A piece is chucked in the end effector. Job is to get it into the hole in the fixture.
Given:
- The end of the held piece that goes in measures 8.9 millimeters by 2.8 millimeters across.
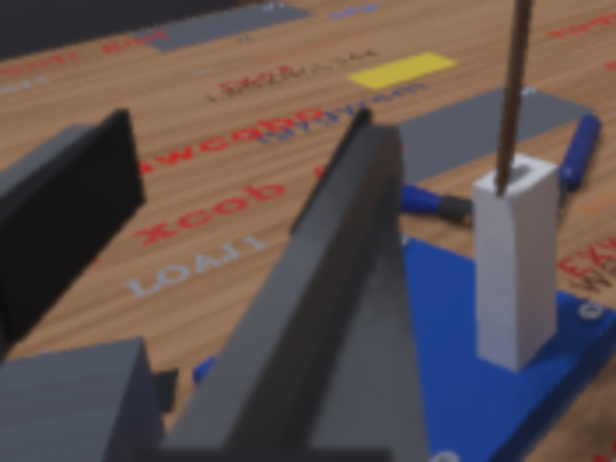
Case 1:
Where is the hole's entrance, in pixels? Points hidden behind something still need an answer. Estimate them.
(516, 174)

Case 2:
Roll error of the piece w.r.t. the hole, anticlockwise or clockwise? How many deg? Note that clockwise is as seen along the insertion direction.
Hard to tell from this view: probably between 2° anticlockwise and 39° anticlockwise. I'd look again from closer, or from another side.

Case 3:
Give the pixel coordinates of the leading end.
(501, 192)

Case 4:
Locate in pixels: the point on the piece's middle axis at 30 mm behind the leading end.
(518, 51)

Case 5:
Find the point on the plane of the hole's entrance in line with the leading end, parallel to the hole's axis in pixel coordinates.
(501, 203)

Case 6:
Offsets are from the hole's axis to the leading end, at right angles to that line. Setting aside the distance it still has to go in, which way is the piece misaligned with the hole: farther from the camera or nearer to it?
Nearer

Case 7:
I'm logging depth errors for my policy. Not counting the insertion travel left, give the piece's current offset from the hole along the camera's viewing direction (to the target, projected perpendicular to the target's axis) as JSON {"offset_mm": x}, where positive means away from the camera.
{"offset_mm": -12.1}

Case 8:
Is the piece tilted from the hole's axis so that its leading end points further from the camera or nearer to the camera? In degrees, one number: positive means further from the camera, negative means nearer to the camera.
-2

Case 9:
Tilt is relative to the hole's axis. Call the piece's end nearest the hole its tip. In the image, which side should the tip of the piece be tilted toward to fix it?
Right

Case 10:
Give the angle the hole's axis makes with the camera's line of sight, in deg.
62°

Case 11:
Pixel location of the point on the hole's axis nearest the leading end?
(516, 164)
